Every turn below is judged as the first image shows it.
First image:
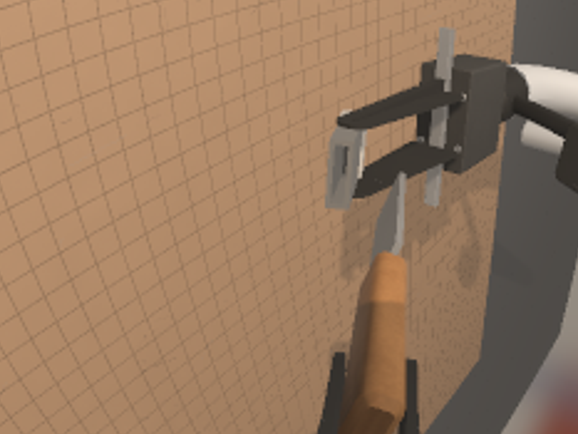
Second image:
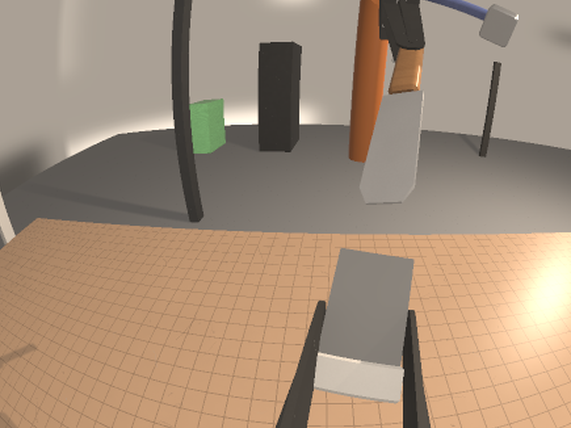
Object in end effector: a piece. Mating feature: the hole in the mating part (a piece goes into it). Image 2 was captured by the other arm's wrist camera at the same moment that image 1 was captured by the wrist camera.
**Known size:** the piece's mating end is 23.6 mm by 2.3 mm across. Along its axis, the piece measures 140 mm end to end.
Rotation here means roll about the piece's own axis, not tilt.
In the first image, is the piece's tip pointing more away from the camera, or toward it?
Away

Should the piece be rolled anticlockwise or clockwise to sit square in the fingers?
Anticlockwise
